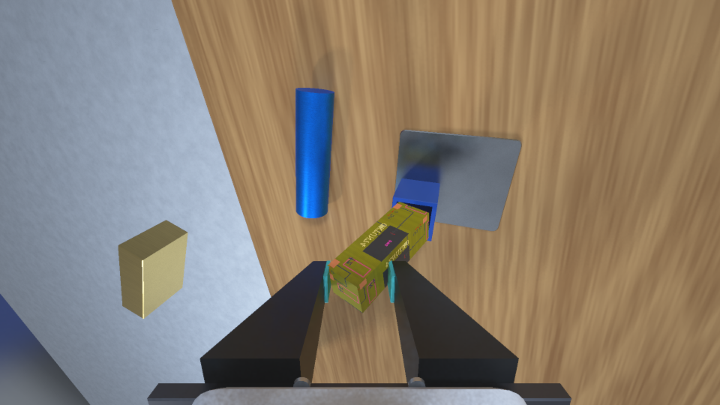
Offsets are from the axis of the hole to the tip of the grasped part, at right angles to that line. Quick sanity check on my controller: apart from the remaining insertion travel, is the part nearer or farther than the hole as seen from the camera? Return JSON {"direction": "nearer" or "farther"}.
{"direction": "nearer"}
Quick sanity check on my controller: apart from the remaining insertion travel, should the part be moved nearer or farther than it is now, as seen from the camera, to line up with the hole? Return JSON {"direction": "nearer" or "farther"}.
{"direction": "farther"}
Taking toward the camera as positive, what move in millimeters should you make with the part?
-9.1 mm
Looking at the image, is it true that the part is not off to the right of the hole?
No
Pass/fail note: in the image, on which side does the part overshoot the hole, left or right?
Right
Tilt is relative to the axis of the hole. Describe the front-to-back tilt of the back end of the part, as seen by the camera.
Leaning away from the camera
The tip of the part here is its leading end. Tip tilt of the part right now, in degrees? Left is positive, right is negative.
-22.3°
